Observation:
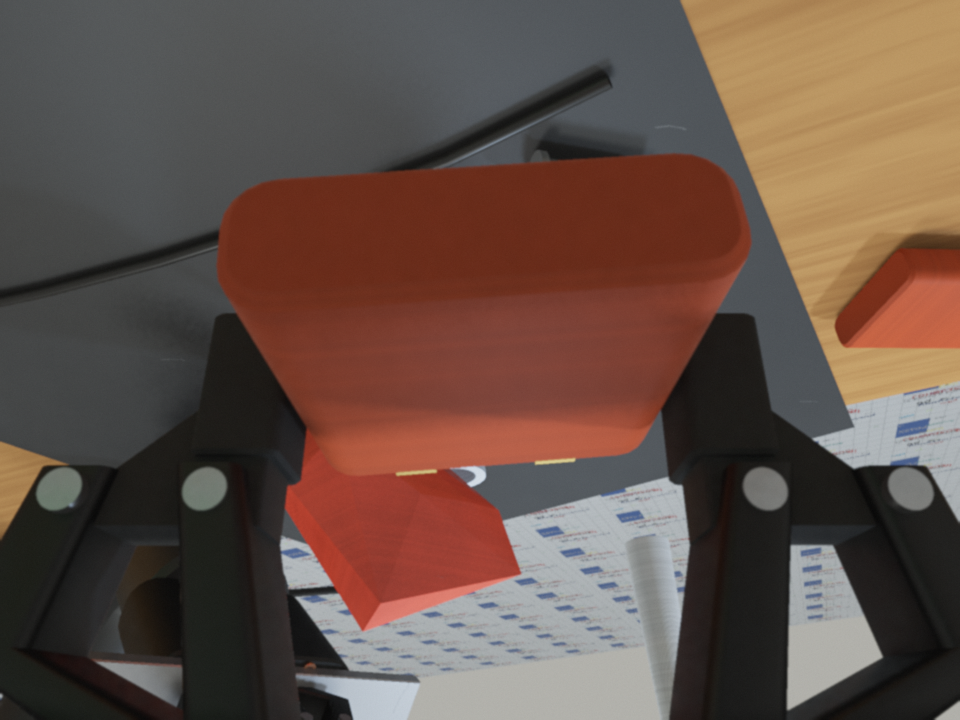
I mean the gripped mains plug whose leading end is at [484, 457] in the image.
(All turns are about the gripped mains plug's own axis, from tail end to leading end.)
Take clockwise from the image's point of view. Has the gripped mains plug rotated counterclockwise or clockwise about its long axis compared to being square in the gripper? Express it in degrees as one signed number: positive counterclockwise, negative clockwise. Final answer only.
5
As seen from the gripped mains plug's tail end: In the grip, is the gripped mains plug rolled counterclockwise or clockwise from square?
Counterclockwise
